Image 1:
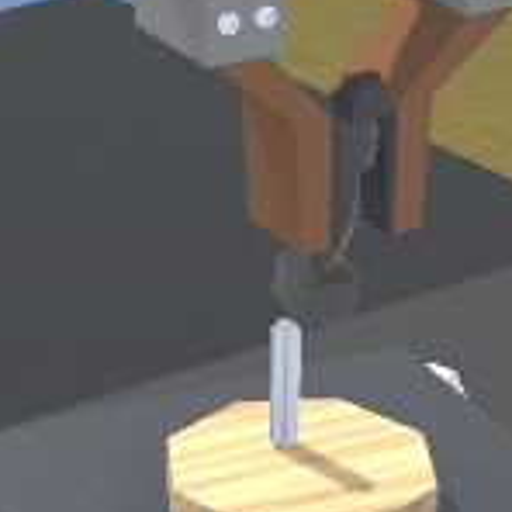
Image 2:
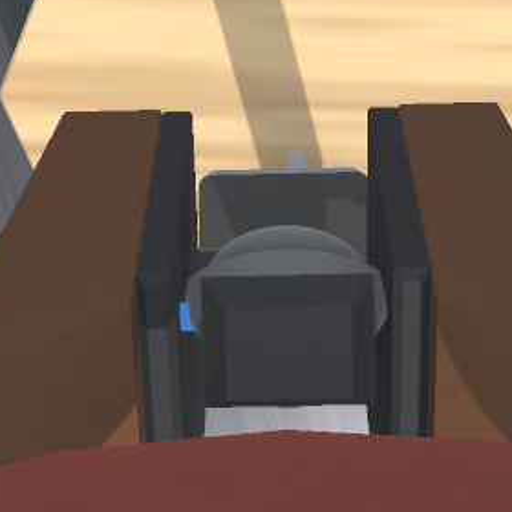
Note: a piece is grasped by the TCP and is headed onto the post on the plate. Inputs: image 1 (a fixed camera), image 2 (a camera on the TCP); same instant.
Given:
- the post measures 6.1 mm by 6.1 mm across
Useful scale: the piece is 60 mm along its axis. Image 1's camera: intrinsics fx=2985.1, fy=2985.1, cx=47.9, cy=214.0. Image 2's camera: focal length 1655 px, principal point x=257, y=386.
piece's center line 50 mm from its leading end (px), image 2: x=287, y=325
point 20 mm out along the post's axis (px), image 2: x=301, y=403
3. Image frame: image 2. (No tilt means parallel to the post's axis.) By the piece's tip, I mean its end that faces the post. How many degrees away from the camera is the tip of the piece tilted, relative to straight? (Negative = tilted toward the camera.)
18°
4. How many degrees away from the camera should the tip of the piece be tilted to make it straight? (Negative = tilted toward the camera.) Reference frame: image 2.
-18°
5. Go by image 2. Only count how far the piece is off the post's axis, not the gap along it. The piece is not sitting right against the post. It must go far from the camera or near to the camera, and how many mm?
Far from the camera, by 7.3 mm.
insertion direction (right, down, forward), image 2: [0.01, -0.46, 0.89]
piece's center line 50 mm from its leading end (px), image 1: x=357, y=118
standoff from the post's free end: 7.0 mm
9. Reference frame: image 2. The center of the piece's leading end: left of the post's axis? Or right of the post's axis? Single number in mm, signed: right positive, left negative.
-1.0
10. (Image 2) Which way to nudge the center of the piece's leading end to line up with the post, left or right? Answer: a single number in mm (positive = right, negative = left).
1.0
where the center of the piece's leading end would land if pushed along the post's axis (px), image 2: x=284, y=215
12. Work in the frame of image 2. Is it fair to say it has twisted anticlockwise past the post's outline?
Yes
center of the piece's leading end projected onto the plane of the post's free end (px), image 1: x=309, y=334
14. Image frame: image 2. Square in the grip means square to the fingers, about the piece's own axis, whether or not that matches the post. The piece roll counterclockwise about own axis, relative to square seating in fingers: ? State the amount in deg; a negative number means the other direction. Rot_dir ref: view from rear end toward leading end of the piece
0
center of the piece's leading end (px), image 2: x=285, y=247
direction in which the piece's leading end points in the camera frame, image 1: [-0.13, 0.75, 0.65]
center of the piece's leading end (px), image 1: x=310, y=304
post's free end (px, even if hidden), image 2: x=298, y=295
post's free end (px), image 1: x=287, y=321
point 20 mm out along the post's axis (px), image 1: x=289, y=235
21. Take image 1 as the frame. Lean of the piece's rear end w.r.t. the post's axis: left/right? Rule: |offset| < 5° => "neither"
right
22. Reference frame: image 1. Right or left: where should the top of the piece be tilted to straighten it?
left
